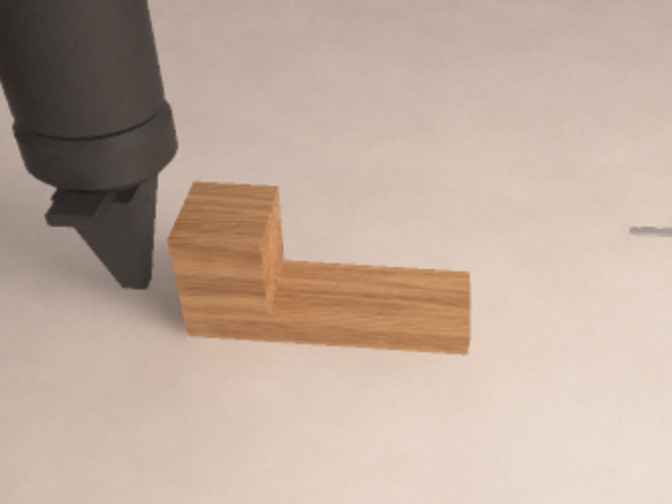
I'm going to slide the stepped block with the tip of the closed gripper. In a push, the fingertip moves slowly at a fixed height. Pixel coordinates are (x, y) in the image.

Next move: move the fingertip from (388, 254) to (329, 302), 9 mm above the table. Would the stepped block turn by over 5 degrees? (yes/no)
yes
